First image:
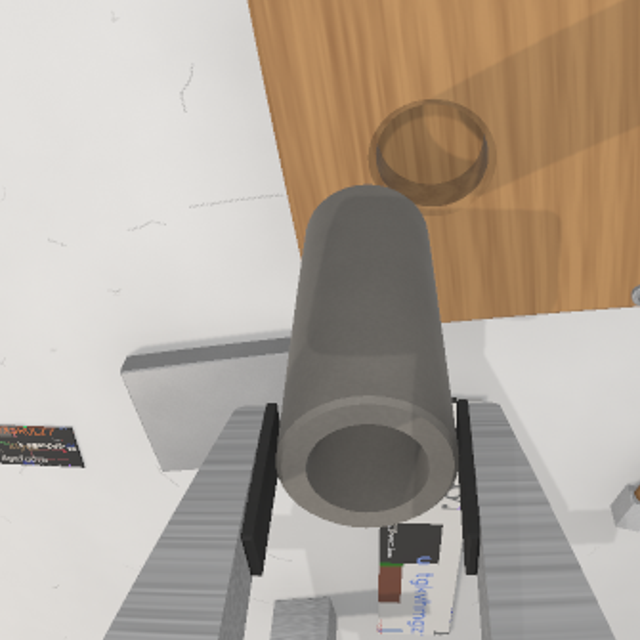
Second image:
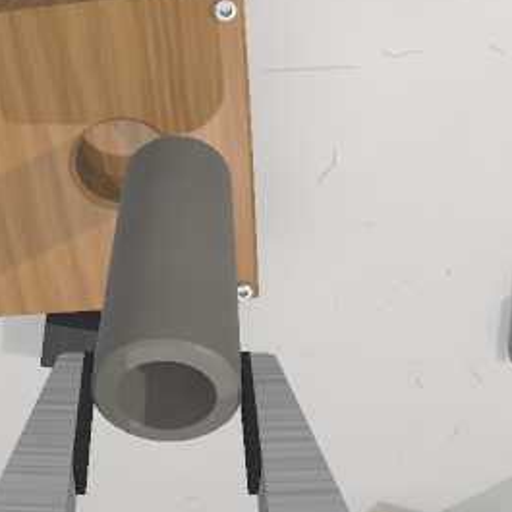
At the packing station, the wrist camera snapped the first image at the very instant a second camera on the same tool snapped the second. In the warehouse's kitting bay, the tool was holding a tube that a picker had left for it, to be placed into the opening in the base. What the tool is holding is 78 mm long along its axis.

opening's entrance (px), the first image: [432, 159]
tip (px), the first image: [366, 240]
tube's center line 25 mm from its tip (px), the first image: [366, 295]
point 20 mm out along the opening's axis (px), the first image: [435, 190]
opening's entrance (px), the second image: [122, 166]
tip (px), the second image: [177, 183]
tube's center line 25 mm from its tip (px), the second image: [174, 237]
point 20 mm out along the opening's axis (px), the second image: [119, 201]
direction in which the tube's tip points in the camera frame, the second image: [0.04, -0.57, 0.82]
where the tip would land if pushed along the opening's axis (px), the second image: [176, 136]
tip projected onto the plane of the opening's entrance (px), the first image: [370, 195]
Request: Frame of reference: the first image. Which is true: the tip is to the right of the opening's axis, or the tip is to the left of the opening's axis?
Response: left
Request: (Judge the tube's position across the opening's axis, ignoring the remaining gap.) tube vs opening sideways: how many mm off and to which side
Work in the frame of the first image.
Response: 16 mm, left
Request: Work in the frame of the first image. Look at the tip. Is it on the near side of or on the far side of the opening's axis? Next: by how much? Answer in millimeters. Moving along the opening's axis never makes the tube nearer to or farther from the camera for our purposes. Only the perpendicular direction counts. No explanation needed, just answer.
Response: 11 mm to the far side
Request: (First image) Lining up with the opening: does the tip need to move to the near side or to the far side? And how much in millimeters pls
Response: 11 mm to the near side
